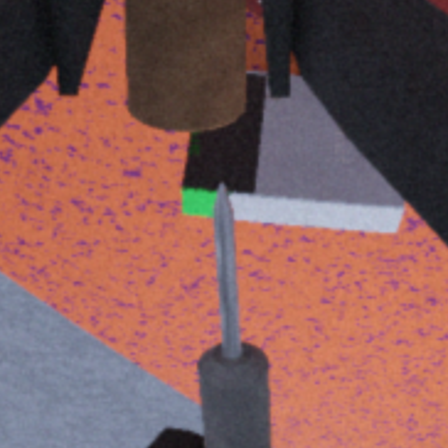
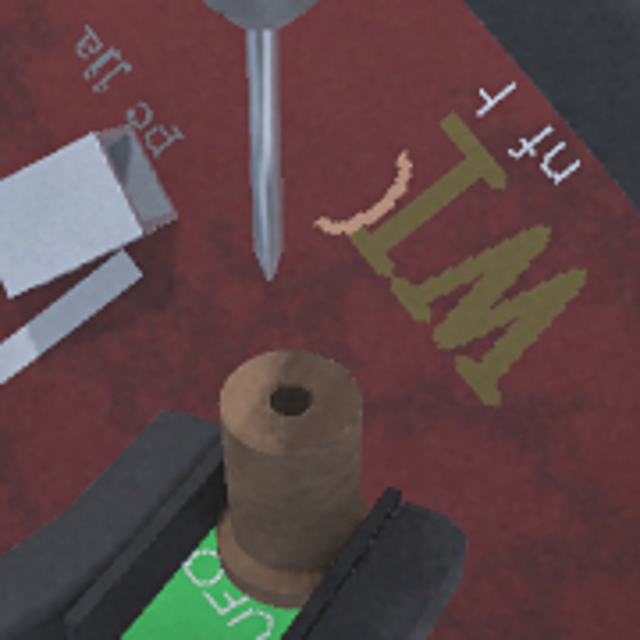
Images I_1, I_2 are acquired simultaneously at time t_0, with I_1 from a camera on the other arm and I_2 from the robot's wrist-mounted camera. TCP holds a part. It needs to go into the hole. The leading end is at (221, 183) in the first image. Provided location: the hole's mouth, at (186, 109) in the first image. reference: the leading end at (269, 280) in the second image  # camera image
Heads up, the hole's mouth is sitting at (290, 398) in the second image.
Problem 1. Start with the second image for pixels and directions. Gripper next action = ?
Tilt the part's rear end 7° nearer to the camera, pivoting on its leading end. Shift the part 1.4 mm to the right and 4.7 mm nearer to the camera. Then push it straight in.
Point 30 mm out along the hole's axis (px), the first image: (190, 344)
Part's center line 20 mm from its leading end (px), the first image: (230, 319)
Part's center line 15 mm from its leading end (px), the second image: (265, 132)
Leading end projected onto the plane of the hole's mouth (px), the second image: (272, 358)
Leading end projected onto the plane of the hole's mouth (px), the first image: (221, 97)
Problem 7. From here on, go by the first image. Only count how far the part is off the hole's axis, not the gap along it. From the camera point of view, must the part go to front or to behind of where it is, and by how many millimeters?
To front, 3.2 mm
